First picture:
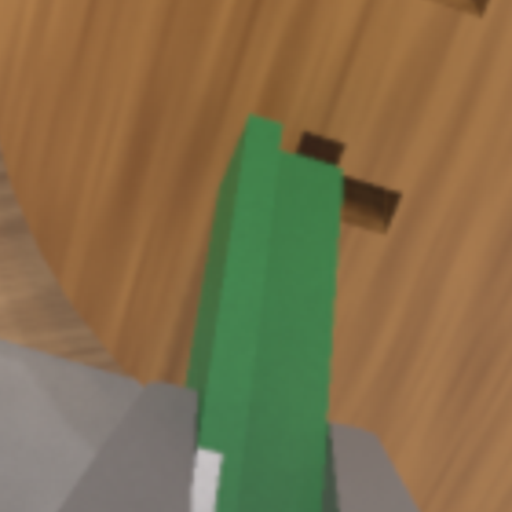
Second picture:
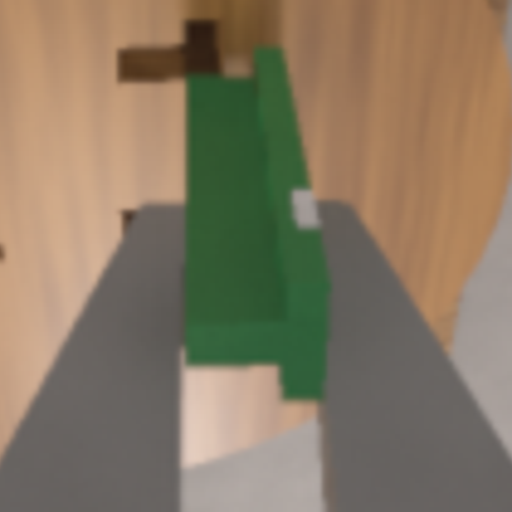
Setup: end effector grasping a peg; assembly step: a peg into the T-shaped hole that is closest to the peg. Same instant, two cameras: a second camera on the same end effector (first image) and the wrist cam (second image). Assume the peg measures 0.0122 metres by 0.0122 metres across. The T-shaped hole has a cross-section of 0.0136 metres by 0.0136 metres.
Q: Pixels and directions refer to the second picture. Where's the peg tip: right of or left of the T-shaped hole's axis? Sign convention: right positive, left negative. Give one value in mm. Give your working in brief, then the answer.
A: Leading end at (233, 92), T-shaped hole at (171, 63)
Gap along the axis ≈ 2.7 mm
Pushed straight in, it lands at (231, 78)
Its miss has a component of 58.5 px right
Scale that way ≈ 7.91 px/mm
Offset = 58.5 / 7.91 = 7.4 mm
So: 7.4
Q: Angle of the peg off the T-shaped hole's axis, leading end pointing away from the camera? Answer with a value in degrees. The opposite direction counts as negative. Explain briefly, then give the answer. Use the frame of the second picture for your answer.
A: If it were straight, the peg would be seen about 41° from end-on
It's seen about 22° from end-on
Its rear end leans 41 - 22 = 19° closer to the camera, so its leading end points farther from the camera
So: 19
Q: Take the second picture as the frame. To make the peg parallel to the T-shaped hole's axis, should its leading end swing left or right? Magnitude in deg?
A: 2° left
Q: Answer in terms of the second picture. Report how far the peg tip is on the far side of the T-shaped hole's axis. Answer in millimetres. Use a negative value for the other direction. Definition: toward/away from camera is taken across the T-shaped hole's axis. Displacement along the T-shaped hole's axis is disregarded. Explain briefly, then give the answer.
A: The second picture: leading end at (233, 92), T-shaped hole at (171, 63)
The first picture: leading end at (285, 166), T-shaped hole at (340, 198)
Let g be the gap along the axis, d the offset away from the second picture's camera, and s the offset to the right in the second picture
s ≈ 7.4 mm
In the second picture it looks 4.3 mm out along the axis: 0.64 g + 0.77 d - 0.03 s = 4.3
In the first picture it looks -3.7 mm out along the axis: 0.45 g - 0.86 d - 0.26 s = -3.7
Solving: g = 2.8 mm, d = 3.5 mm
So: 3.5
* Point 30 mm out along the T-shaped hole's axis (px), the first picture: (344, 345)
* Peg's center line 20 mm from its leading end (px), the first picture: (269, 307)
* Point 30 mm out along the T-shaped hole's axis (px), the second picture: (186, 237)
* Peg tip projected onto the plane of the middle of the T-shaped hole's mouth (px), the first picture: (286, 156)
